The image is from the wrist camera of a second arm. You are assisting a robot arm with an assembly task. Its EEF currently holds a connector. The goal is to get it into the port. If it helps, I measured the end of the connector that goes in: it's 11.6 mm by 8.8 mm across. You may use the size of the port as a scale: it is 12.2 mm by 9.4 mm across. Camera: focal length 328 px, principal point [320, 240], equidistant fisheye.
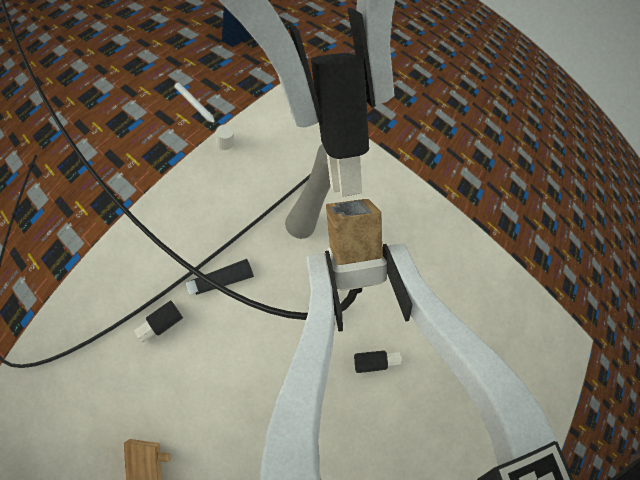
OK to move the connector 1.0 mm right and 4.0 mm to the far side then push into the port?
Not yet. That move goes the wrong way. Swing the connector's tail end 17 degrees to the far side, pivoting on its tip. Move the connector 1.0 mm right and 4.0 mm to the near side. Then guide it straight in.
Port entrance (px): [352, 207]
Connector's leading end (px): [347, 186]
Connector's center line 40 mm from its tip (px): [336, 67]
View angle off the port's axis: 71 degrees
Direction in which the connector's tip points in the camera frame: [0.12, 0.75, 0.65]
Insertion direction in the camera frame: [0.09, 0.91, 0.40]
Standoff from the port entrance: 6.3 mm
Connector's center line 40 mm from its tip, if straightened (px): [337, 65]
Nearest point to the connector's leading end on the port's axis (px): [351, 189]
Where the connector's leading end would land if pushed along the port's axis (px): [349, 204]
